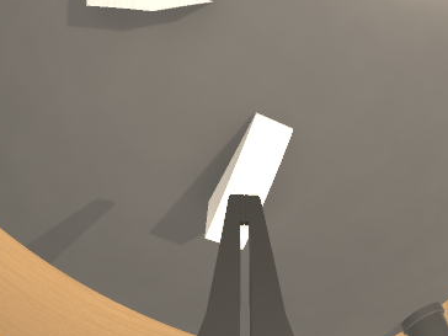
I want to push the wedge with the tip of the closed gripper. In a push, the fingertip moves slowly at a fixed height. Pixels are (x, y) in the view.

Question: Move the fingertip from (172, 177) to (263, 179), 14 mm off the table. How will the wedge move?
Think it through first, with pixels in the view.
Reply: In the view, it goes mostly right.
The center of mass is at (241, 191).
The push's line passes above the center of mass.
Pushing right, above the center of mass, turns it clockwise.
Answer: It slides, and turns clockwise by about 25° (seen from above).
